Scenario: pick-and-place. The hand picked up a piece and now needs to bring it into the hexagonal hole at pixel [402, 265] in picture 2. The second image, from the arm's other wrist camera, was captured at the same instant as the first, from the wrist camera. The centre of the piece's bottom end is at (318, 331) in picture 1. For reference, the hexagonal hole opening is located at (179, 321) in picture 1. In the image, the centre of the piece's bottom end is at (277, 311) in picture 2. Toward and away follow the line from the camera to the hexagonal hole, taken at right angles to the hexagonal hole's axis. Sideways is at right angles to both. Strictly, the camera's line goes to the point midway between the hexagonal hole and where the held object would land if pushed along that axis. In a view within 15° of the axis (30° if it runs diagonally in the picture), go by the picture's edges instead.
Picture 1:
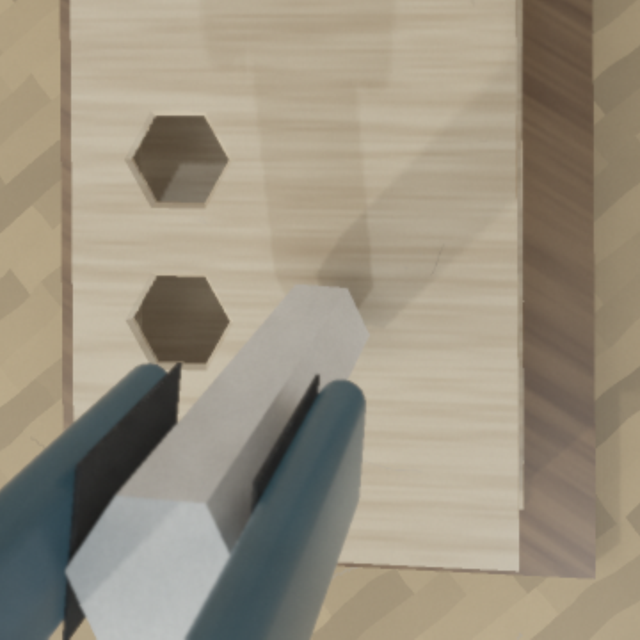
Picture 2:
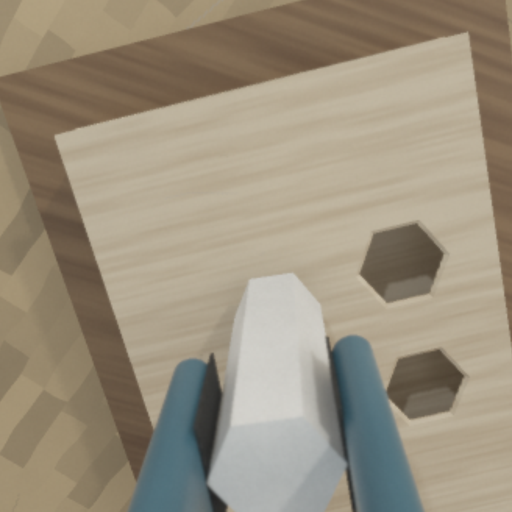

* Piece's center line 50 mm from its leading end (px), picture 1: (218, 482)
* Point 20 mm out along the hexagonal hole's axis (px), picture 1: (126, 366)
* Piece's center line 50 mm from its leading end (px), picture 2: (277, 413)
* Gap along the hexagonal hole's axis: 0.0068 m
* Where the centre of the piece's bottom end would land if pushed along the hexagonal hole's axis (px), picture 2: (276, 302)
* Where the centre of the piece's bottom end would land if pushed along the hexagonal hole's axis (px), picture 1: (328, 316)

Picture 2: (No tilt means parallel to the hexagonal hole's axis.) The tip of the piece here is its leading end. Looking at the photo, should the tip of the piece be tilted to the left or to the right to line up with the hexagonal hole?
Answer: To the left.

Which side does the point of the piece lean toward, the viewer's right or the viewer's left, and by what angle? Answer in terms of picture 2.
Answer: The viewer's right, 3°

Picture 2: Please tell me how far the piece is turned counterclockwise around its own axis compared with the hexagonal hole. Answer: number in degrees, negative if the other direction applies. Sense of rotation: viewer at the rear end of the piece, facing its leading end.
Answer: -4

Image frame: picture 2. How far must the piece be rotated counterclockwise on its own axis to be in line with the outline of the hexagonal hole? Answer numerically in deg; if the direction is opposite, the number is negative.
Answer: 4

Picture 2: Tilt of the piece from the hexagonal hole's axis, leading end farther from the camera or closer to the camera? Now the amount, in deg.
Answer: Closer, 1°

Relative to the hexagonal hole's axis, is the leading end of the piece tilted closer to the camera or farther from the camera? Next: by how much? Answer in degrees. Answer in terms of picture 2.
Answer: Closer, 1°

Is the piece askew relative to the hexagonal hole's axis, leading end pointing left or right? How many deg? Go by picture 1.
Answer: Left, 1°
